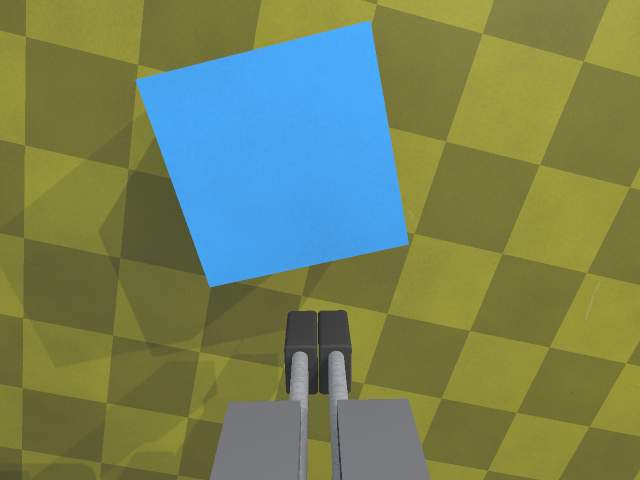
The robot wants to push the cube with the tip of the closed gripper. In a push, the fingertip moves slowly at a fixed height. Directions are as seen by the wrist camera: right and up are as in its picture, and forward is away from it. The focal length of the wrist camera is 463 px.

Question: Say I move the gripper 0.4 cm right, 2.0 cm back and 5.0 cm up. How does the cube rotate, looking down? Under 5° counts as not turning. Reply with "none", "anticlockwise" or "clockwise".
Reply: anticlockwise

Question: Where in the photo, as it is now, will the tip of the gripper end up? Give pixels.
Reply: (334, 145)

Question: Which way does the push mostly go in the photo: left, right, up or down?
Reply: up

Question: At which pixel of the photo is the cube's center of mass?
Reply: (287, 147)
